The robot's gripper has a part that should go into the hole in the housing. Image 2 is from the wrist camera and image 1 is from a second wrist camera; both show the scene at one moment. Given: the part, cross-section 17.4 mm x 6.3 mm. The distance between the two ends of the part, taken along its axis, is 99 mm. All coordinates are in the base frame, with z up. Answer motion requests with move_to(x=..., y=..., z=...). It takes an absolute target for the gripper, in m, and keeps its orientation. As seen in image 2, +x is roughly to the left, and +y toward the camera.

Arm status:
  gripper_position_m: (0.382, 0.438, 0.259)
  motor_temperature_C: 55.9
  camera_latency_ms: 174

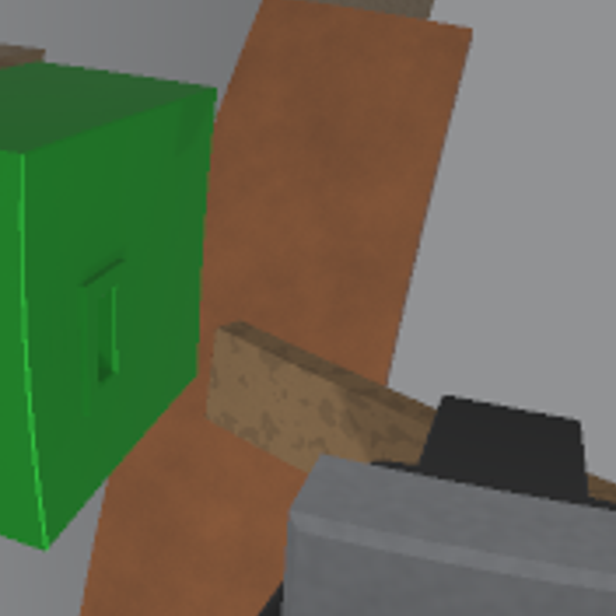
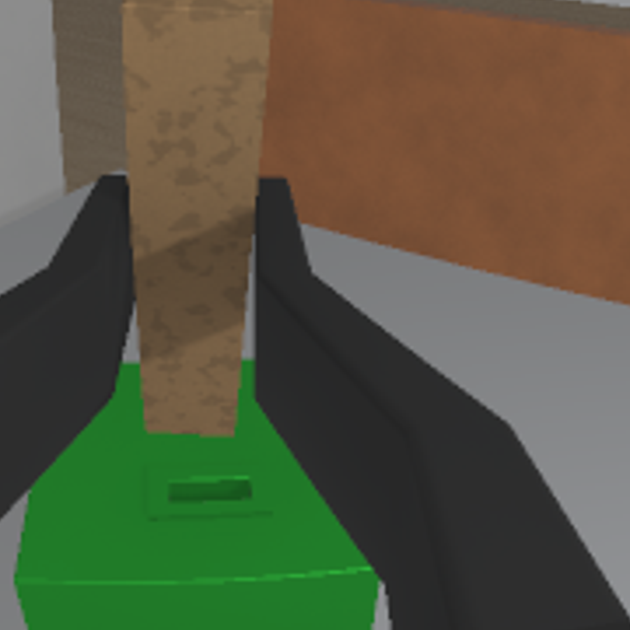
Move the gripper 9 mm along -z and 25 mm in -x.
move_to(x=0.357, y=0.438, z=0.250)
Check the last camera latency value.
174 ms
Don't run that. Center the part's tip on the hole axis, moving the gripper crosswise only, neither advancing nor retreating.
move_to(x=0.380, y=0.431, z=0.259)
